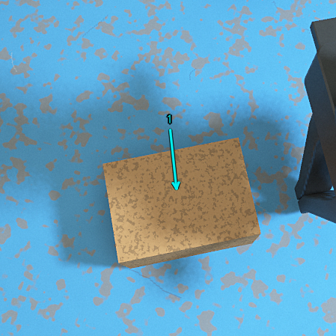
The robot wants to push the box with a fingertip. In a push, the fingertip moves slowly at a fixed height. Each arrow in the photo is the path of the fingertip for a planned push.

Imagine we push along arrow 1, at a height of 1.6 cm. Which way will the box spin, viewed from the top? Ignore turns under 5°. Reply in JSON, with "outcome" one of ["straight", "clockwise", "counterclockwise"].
{"outcome": "straight"}
